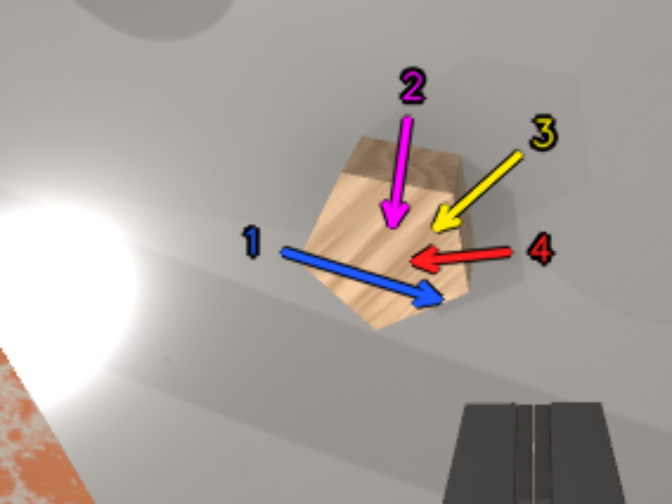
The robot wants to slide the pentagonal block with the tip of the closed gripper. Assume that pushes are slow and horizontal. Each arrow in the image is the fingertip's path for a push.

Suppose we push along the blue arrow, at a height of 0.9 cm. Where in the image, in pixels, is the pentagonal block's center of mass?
(395, 229)

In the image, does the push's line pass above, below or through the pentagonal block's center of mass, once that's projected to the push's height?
Below it

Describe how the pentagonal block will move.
It slides, and turns counterclockwise by about 25° (seen from above).
